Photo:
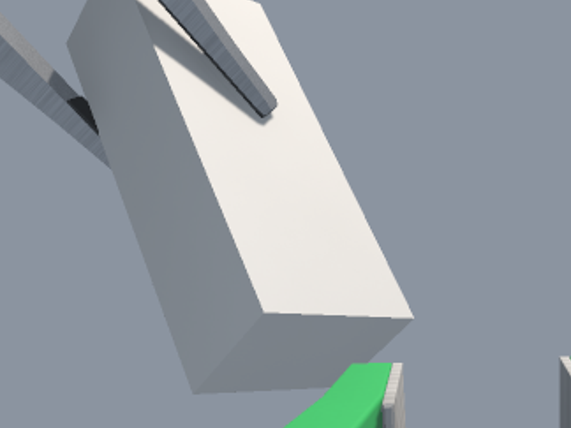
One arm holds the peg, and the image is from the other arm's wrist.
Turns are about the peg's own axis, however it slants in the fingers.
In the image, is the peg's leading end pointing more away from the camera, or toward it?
toward
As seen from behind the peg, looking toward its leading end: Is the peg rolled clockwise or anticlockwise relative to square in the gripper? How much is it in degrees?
clockwise, 13°
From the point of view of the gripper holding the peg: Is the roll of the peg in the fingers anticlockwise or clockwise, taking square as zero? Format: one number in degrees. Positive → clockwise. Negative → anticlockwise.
13
